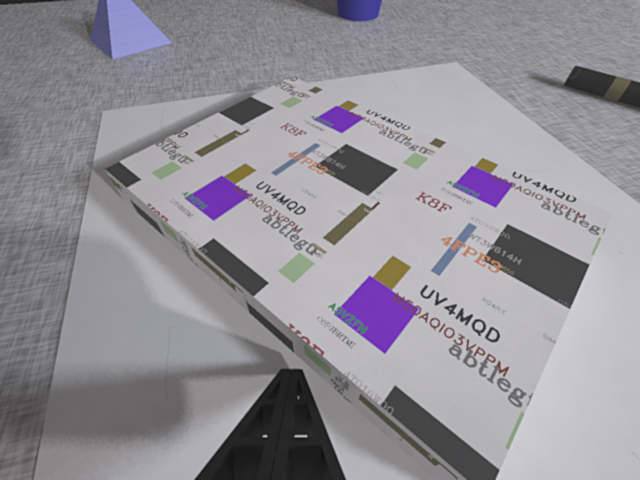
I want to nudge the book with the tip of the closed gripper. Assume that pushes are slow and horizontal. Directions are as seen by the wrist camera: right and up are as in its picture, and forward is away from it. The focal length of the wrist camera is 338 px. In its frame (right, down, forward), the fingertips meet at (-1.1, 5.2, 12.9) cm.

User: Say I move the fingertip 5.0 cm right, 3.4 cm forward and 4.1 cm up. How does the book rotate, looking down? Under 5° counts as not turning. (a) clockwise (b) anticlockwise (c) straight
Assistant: b

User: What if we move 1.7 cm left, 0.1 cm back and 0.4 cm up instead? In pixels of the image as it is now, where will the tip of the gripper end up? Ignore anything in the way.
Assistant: (248, 364)

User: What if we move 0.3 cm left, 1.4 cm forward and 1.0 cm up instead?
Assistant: (286, 338)
